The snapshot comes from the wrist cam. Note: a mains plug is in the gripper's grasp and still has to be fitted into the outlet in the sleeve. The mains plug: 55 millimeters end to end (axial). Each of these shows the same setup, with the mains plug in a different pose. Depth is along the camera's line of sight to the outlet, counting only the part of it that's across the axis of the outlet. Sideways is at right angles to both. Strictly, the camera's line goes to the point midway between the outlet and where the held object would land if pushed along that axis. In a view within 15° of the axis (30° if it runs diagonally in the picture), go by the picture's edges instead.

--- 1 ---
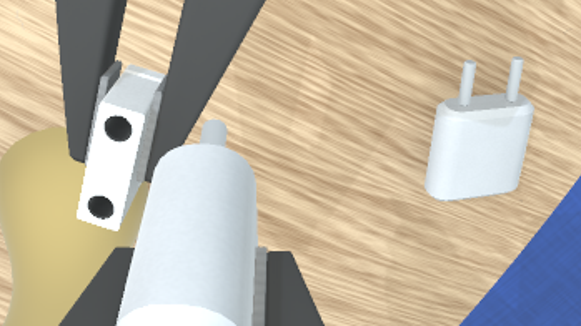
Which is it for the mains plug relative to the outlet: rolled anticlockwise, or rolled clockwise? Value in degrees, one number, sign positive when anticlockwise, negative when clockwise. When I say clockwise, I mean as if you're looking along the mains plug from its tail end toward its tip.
16

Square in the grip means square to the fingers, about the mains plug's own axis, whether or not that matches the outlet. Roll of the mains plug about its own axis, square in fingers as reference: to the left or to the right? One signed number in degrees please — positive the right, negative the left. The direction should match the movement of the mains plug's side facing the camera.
0
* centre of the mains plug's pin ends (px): x=217, y=172
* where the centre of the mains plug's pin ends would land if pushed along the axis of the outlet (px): x=225, y=145

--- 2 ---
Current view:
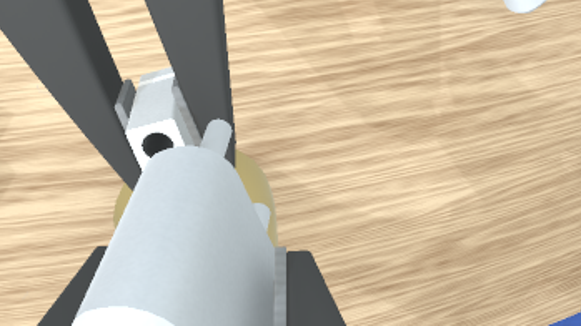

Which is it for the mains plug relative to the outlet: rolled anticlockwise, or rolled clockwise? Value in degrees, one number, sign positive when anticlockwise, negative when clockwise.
3

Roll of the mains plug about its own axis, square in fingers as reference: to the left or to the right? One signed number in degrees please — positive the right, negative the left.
-20
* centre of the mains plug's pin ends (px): x=240, y=170
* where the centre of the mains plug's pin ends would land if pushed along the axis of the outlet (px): x=240, y=166

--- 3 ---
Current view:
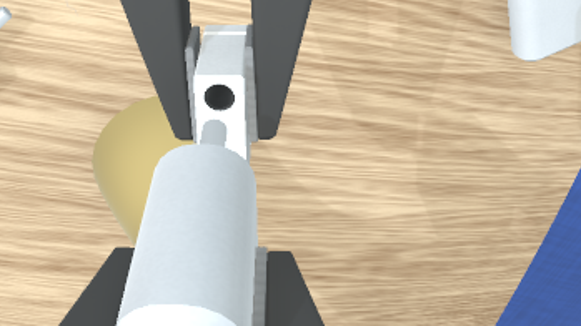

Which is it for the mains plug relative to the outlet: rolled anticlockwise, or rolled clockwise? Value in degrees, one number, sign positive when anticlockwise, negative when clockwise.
0

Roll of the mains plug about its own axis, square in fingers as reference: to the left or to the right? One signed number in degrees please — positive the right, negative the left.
0
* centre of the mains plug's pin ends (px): x=217, y=172
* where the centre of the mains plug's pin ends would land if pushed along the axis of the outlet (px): x=221, y=140

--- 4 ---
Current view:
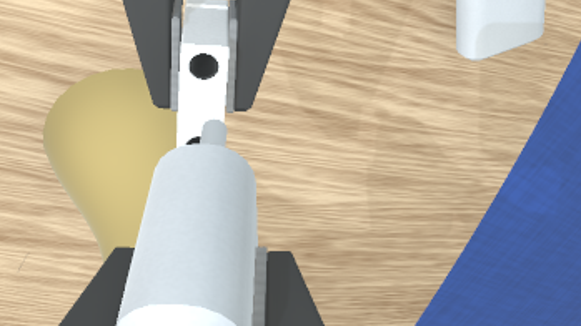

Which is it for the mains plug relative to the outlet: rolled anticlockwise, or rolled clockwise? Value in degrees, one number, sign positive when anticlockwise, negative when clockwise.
6

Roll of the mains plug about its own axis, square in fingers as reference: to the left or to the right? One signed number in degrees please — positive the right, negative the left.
0
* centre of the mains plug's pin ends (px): x=217, y=172
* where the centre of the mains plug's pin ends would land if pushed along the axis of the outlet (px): x=217, y=121

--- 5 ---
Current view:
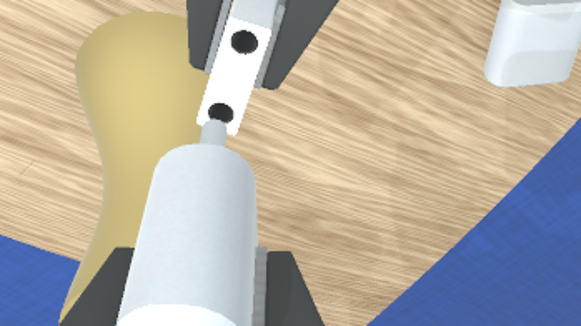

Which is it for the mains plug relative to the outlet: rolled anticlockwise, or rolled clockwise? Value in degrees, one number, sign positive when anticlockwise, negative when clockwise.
17

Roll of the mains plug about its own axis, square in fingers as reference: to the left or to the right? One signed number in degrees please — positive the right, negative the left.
0
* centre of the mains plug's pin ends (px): x=217, y=172
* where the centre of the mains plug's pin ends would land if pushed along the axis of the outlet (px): x=239, y=85

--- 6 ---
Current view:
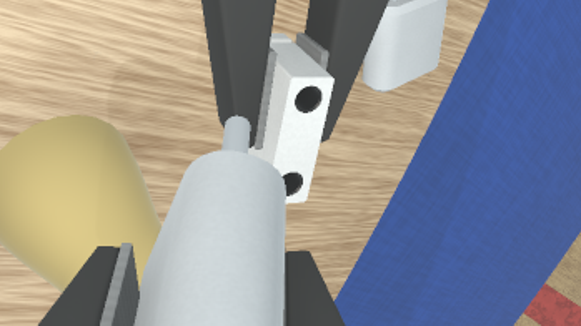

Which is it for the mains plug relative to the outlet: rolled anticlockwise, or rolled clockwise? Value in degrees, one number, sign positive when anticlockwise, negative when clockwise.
-8

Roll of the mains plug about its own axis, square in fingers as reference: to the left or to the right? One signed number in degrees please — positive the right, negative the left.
21
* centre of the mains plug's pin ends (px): x=220, y=163
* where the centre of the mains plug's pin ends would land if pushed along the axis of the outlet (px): x=209, y=147

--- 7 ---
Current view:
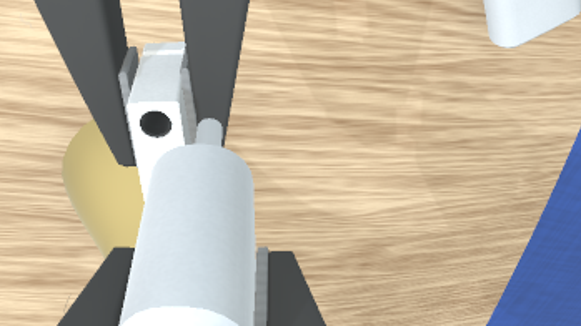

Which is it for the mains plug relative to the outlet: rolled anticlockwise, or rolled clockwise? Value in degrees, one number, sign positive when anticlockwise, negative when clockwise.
-3

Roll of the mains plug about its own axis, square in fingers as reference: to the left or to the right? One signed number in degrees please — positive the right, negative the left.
0
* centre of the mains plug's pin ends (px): x=212, y=171
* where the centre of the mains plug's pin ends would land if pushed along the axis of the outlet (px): x=213, y=164

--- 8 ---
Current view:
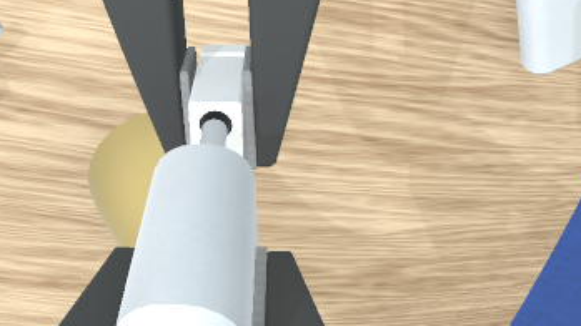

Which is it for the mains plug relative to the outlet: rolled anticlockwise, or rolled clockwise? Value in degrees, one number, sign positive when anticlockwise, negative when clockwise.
0

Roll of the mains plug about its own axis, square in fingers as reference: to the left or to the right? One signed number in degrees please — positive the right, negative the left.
0
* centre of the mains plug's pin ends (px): x=217, y=172
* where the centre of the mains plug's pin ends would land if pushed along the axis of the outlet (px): x=218, y=167
